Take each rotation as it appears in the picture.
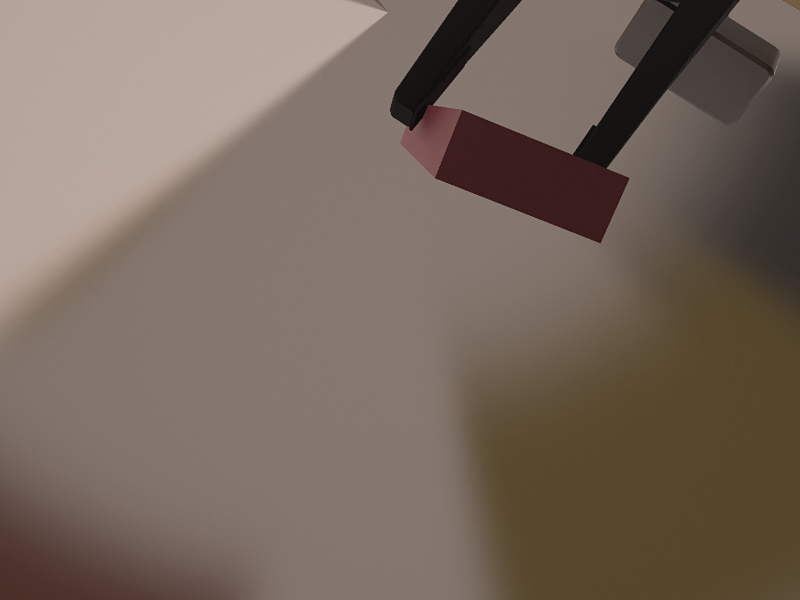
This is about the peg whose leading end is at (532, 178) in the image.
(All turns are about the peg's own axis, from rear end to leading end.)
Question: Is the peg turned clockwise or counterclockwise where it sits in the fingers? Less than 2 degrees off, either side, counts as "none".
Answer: Counterclockwise
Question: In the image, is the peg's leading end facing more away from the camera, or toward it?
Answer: Toward
